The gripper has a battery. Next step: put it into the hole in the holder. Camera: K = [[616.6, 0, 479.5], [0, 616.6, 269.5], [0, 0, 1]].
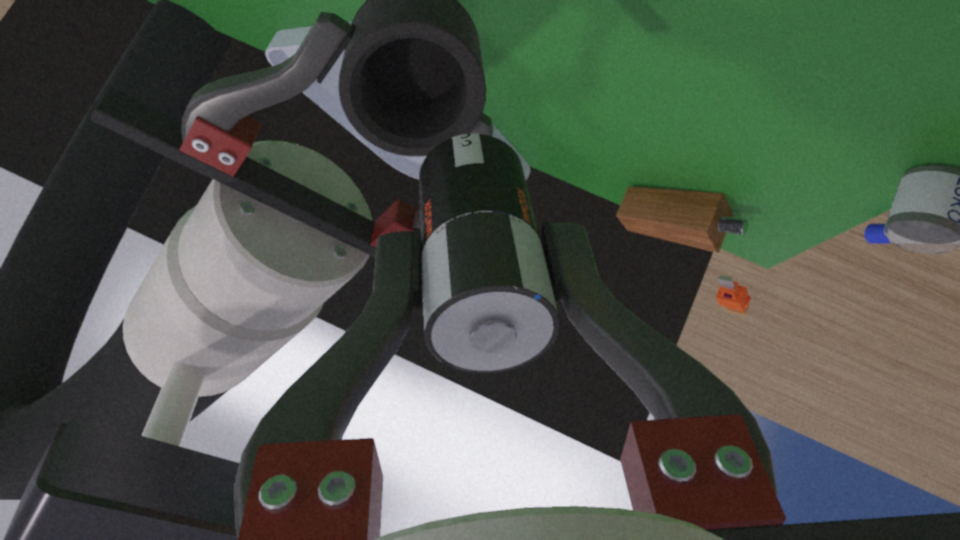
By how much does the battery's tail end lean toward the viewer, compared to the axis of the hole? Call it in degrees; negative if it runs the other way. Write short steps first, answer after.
If it were straight, the battery would be seen about 35° from end-on
It's seen about 37° from end-on
Its tail end leans 37 - 35 = 2° away from the viewer, so its leading end points toward the viewer
Answer: -2

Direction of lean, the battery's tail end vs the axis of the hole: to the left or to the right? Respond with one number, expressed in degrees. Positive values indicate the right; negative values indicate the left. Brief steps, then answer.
Leading end at (471, 178)
50 mm back along its center line: (492, 333)
If it were straight, that would be at (485, 330)
The difference has a component of 7.7 px to the right
At about 5.24 px/mm, that's 7.7 / 5.24 = 1.5 mm
Its tail end leans asin(1.5 / 50) = 2° that way, so its leading end points to the left
Answer: 2

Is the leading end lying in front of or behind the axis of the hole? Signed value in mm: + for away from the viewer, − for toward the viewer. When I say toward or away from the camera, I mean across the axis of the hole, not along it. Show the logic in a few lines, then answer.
Leading end at (471, 178), hole at (413, 94)
Gap along the axis ≈ 21.6 mm
Pushed straight in, it lands at (467, 132)
Its miss has a component of 38.5 px away from the viewer
Scale that way ≈ 3.38 px/mm
Offset = 38.5 / 3.38 = 11.4 mm
Answer: 11.4

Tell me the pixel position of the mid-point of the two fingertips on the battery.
(481, 234)

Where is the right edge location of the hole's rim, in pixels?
(467, 93)

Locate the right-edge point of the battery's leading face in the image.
(522, 175)

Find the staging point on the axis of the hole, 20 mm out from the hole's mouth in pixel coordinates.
(411, 135)

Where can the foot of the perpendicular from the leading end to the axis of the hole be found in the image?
(411, 139)
